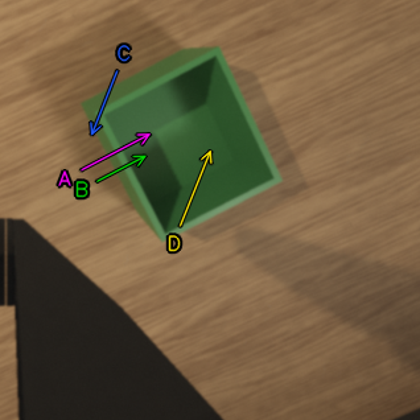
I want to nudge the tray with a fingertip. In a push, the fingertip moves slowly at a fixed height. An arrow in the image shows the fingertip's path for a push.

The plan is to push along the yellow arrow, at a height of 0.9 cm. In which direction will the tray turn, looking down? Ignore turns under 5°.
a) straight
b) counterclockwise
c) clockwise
b
